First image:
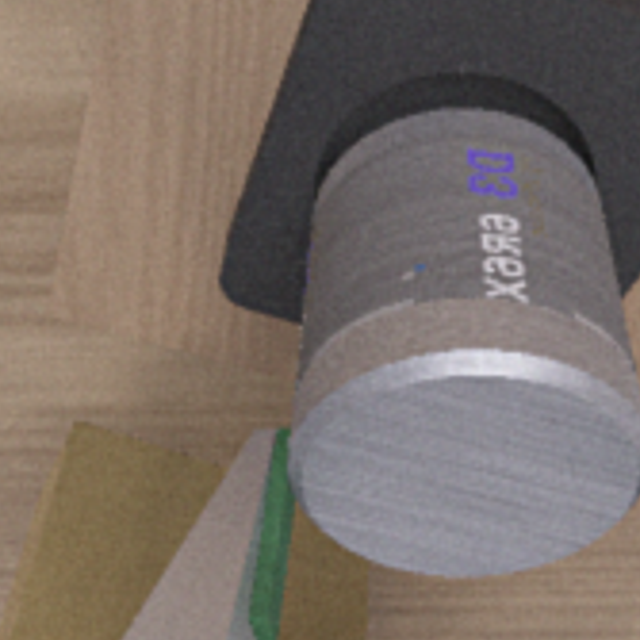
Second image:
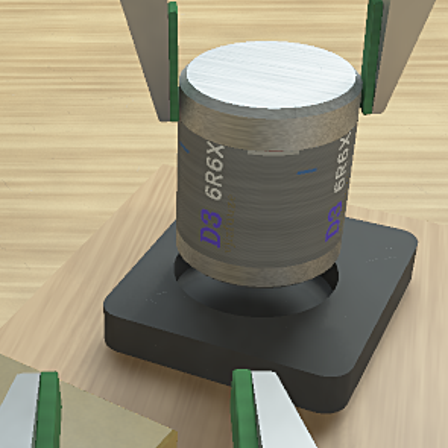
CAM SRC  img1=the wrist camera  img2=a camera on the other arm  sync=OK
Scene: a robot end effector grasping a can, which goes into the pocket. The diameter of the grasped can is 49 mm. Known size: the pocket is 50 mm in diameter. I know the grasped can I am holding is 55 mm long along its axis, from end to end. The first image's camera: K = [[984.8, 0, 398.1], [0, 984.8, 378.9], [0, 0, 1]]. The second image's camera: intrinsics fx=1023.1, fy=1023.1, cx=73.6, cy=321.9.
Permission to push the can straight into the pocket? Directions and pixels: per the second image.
Yes. It's lined up and straight, so slide it straight in.
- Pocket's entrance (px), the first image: [454, 199]
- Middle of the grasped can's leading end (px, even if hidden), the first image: [455, 227]
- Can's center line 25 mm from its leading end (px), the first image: [461, 329]
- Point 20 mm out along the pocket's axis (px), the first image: [458, 274]
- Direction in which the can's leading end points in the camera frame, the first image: [0.01, -0.74, 0.68]
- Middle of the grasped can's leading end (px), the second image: [256, 246]
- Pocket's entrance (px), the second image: [255, 269]
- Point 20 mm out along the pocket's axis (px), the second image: [259, 212]
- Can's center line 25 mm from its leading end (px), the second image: [262, 172]
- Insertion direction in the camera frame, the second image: [0.04, 0.80, 0.60]
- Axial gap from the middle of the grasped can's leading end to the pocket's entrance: 8.1 mm
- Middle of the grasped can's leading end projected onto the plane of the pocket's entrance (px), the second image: [255, 268]
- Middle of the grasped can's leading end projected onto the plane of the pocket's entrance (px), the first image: [454, 197]
